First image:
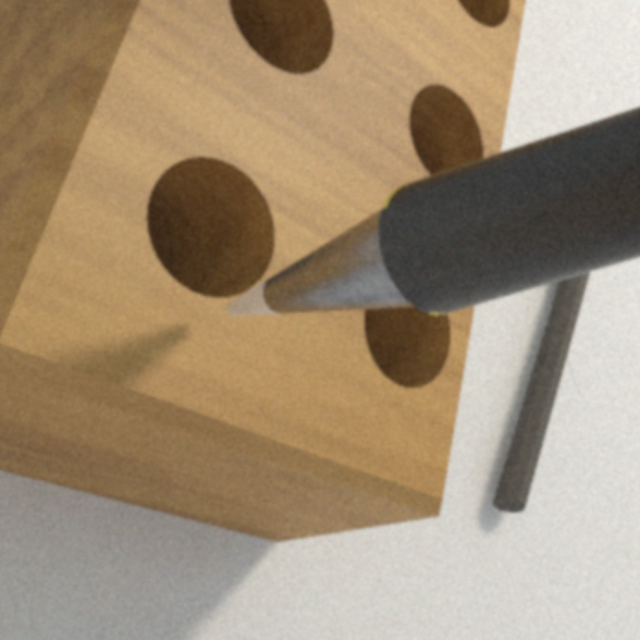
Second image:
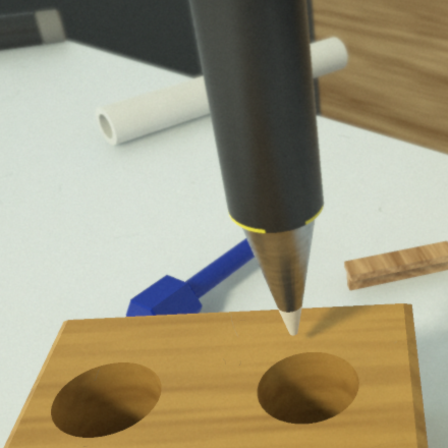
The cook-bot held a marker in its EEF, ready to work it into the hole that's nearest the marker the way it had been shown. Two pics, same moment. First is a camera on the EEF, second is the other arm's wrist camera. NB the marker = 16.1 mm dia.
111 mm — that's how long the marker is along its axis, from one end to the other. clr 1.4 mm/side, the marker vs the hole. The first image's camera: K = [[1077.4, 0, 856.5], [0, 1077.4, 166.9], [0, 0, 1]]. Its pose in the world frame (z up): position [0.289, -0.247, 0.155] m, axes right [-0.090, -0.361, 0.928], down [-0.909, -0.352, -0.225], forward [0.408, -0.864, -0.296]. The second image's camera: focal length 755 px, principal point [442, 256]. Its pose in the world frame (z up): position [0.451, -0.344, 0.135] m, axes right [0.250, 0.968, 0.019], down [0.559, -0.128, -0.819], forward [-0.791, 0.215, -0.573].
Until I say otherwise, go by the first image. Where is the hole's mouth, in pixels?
[214, 226]
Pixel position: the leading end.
[232, 309]
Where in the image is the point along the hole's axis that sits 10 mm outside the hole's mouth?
[274, 210]
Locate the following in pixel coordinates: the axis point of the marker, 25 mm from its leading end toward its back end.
[393, 259]
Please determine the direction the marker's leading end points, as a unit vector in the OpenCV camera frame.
[-0.92, 0.27, 0.26]
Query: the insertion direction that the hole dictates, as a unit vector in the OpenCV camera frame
[-0.93, 0.23, 0.30]
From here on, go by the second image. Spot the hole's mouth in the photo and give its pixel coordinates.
[308, 386]
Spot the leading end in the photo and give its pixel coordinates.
[293, 332]
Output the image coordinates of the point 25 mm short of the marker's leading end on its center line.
[279, 229]
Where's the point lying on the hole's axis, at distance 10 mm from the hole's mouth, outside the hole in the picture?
[303, 345]
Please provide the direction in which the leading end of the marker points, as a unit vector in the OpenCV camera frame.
[-0.03, 0.78, 0.62]
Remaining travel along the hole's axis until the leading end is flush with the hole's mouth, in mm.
3.7 mm
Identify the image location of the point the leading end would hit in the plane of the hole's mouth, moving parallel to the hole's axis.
[295, 346]
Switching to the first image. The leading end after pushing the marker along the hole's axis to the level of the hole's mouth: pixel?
[210, 314]
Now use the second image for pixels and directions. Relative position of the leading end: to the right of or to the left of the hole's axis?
left
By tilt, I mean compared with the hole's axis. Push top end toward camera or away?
away
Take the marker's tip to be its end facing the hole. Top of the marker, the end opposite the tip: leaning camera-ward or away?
Camera-ward
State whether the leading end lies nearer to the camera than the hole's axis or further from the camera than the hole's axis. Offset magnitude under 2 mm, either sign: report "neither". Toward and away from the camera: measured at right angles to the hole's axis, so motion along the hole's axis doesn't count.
further
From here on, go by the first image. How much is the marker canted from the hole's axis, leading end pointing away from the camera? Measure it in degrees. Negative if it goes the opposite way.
-2
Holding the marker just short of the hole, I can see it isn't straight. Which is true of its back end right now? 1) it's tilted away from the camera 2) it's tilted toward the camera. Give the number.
1
